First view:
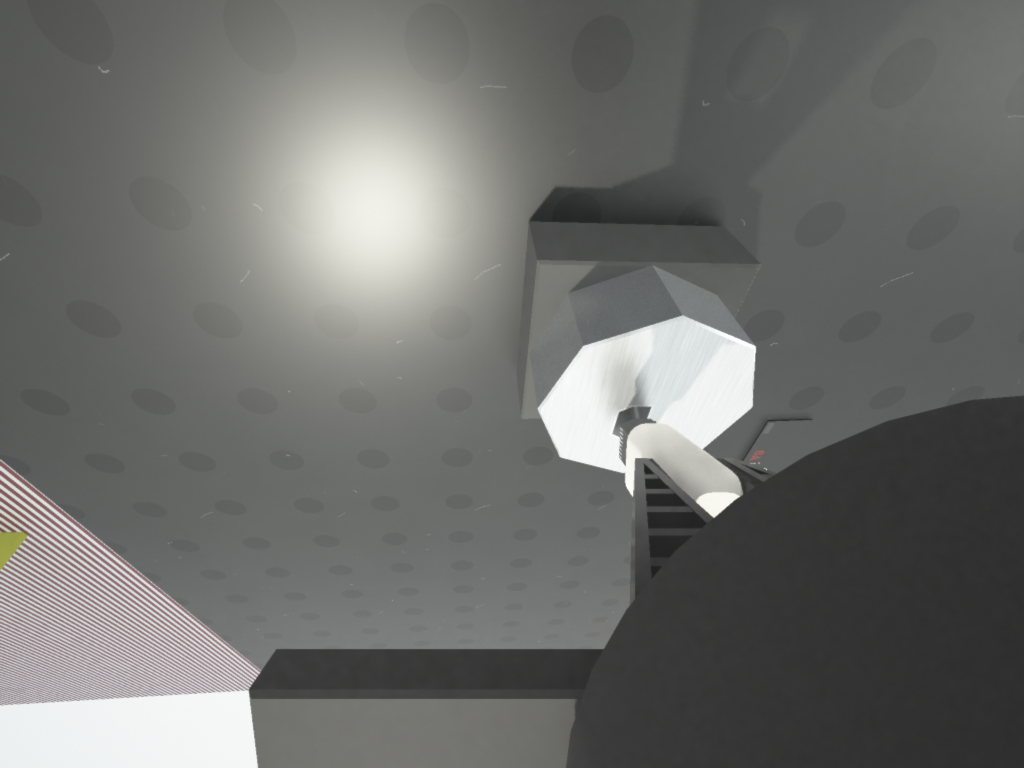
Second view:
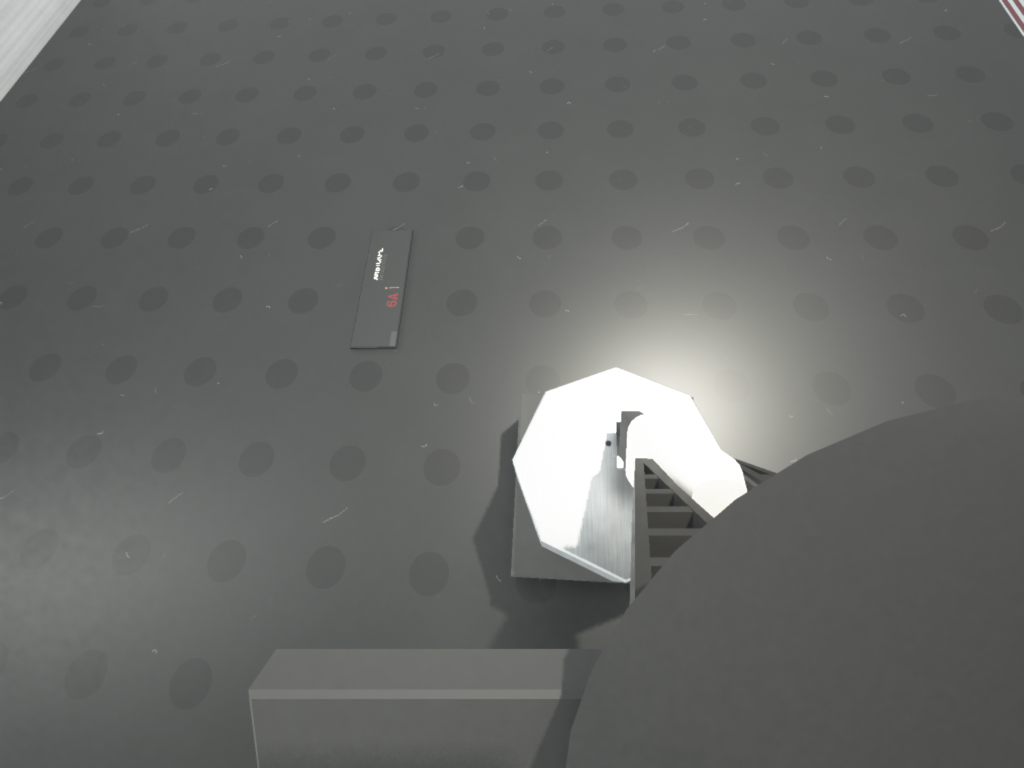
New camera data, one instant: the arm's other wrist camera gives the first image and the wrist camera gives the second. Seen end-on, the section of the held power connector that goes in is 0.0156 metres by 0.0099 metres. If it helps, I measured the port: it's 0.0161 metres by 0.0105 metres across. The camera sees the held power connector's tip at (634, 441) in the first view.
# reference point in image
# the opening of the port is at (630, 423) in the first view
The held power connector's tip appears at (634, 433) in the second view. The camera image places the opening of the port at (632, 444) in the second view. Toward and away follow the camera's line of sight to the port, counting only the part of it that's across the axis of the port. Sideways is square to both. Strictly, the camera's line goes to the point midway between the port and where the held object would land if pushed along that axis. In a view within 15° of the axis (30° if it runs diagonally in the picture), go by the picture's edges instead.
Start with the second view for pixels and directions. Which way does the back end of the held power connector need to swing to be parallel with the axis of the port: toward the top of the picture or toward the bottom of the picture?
Up
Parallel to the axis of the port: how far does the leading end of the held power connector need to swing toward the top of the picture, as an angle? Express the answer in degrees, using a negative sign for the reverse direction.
-34
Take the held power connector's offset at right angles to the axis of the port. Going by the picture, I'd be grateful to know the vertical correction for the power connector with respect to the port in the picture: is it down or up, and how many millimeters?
Down, 2.1 mm
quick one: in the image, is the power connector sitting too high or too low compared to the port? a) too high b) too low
a
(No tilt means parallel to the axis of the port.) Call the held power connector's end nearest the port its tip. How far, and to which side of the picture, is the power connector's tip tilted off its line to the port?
3° to the left
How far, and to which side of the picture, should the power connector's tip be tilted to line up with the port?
3° to the right
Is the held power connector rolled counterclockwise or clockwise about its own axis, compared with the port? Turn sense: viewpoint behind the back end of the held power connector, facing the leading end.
Counterclockwise
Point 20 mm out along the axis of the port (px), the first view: (647, 472)
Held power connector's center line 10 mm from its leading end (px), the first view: (643, 451)
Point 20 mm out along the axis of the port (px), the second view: (644, 426)
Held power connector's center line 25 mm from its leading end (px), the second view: (660, 459)
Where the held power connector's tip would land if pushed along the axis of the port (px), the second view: (631, 438)
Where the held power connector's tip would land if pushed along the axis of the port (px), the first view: (629, 427)
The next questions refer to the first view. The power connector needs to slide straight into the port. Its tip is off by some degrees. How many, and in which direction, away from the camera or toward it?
33 degrees, away from the camera.
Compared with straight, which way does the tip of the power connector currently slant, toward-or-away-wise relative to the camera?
Away from the camera
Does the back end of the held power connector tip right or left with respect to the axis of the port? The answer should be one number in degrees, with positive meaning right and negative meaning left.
9
